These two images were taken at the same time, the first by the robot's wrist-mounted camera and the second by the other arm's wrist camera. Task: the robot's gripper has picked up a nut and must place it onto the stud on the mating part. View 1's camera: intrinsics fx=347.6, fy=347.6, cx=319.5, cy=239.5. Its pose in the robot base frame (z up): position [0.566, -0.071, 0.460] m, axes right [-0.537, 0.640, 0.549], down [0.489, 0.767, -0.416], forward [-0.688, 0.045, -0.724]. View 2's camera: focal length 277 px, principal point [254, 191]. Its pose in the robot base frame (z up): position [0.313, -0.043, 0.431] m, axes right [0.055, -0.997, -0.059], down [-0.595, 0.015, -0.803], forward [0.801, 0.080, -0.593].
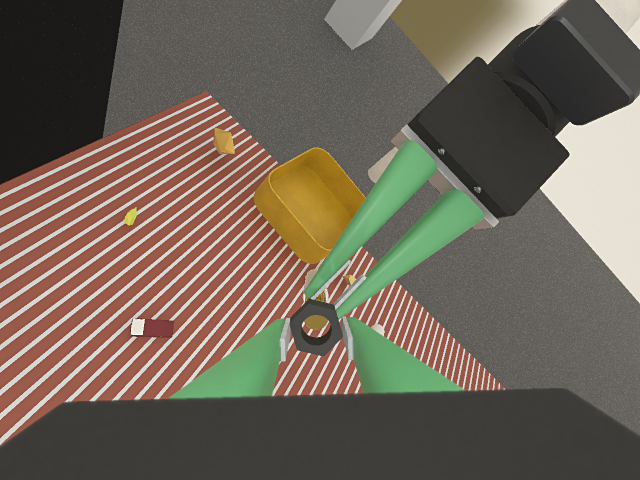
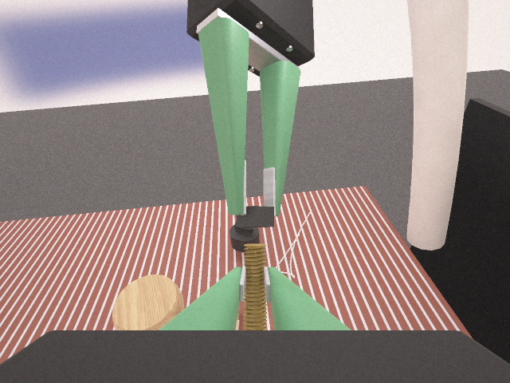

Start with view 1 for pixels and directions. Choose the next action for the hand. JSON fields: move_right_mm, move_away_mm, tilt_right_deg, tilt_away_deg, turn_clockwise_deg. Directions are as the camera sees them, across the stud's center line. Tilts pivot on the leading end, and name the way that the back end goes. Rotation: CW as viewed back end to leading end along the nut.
{"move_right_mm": 0.0, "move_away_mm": 0.0, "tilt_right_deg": 0, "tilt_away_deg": 0, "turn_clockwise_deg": 0}
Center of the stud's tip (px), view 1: [316, 317]
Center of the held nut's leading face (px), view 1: [316, 323]
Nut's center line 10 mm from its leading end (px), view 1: [316, 328]
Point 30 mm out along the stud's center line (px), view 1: [316, 333]
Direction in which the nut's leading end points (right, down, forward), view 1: [-0.02, -0.04, 1.00]
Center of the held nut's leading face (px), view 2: [254, 227]
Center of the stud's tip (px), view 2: [255, 244]
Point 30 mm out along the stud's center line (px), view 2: [254, 201]
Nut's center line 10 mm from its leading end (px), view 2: [254, 212]
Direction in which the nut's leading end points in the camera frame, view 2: [0.00, 0.99, -0.14]
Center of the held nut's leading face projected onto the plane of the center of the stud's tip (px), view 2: [255, 244]
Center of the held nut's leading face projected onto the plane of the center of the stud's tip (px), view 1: [316, 317]
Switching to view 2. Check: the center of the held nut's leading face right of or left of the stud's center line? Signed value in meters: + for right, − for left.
0.0000
